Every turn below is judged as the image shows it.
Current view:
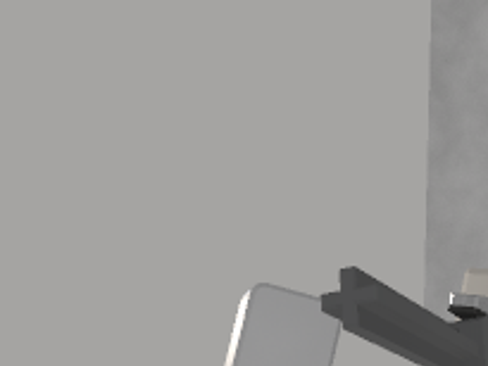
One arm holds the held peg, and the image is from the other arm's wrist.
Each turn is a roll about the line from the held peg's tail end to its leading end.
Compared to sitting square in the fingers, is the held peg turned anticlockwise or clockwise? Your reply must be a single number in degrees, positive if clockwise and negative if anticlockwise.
-16
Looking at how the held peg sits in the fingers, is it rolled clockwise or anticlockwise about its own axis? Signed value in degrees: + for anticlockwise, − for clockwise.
16
